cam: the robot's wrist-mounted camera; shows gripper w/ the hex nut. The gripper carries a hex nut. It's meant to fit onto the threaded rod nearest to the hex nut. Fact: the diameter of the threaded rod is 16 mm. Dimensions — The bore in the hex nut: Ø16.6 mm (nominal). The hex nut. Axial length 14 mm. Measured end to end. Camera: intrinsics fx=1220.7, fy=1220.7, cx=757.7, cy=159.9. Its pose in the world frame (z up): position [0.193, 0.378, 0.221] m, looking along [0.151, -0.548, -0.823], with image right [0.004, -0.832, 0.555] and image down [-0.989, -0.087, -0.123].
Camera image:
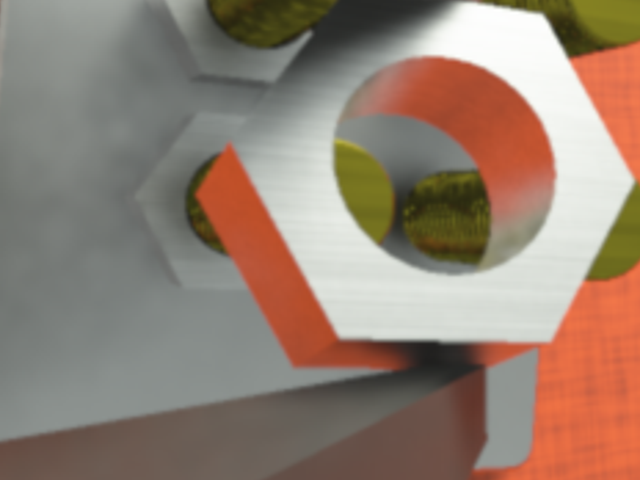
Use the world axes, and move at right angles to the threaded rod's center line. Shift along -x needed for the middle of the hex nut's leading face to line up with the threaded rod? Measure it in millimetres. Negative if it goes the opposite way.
-0.6

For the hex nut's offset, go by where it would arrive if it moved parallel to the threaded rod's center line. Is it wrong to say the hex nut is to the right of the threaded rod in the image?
Yes

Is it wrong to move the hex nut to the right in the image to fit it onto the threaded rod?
No

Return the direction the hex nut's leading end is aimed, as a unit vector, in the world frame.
[-0.16, -0.02, -0.99]

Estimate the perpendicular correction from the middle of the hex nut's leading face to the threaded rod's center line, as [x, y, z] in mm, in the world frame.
[0.6, -6.5, 0.1]

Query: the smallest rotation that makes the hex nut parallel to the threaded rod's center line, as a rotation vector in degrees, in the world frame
[1, -15, 0]

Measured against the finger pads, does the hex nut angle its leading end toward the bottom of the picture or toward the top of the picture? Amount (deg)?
down, 15°

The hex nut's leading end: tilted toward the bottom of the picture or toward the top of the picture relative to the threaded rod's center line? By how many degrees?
down, 15°
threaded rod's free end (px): (329, 205)
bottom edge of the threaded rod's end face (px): (328, 267)
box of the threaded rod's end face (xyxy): [263, 142, 392, 267]
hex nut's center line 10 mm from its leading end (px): (433, 176)
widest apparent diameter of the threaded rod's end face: 129 px
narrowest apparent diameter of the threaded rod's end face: 125 px
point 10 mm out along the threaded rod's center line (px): (353, 205)
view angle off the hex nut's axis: 22°
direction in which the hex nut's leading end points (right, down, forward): [-0.53, 0.29, 0.80]

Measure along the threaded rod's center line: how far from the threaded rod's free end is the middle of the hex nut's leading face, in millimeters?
Unclear when looking along the axis: probably 39 to 55 mm. A look from the side would settle it.
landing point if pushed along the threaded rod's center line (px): (269, 206)
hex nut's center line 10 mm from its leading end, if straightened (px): (434, 212)
